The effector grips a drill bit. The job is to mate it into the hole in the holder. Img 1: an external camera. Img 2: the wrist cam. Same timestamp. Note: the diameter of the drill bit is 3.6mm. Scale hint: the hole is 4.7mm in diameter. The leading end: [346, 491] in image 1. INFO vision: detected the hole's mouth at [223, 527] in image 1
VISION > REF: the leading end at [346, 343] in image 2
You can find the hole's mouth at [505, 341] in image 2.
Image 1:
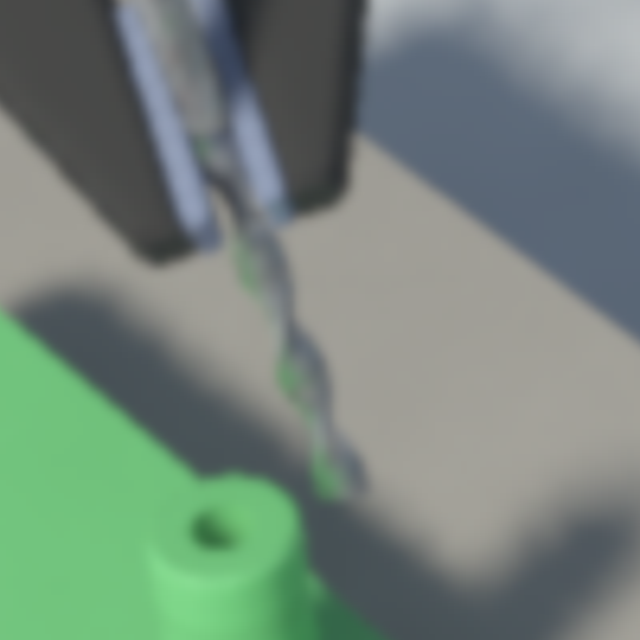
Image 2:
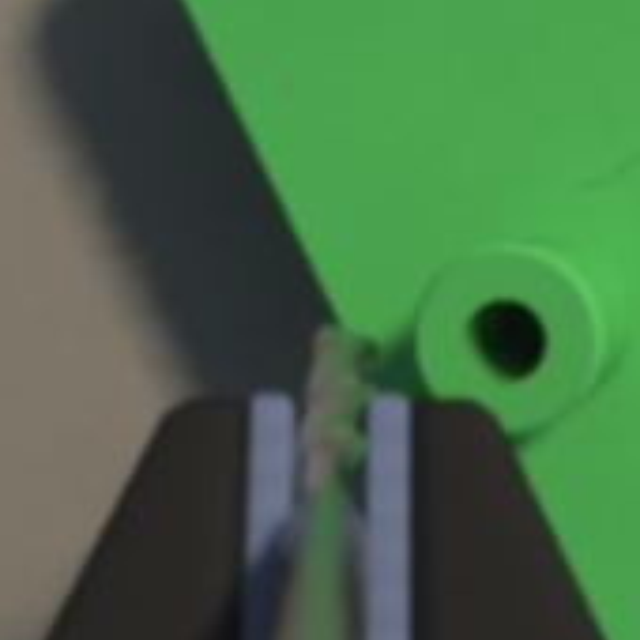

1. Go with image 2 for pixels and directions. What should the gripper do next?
Swing the drill bit's tail end 10 degrees left and 11 degrees toward the top of the picture, pivoting on its leading end. Shift the drill bit 8.8 mm right. Then push it straight in.
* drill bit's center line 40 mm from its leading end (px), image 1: [168, 15]
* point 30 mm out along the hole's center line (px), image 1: [173, 200]
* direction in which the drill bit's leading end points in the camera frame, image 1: [0.22, 0.86, 0.45]
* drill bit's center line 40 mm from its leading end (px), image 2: [317, 608]
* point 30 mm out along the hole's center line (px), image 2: [408, 386]
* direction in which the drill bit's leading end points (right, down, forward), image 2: [0.00, -0.21, 0.98]
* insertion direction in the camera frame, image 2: [0.18, -0.02, 0.98]
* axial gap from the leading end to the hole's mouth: 0.6 mm
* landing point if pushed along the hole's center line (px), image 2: [349, 342]
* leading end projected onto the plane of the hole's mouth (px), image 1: [347, 497]
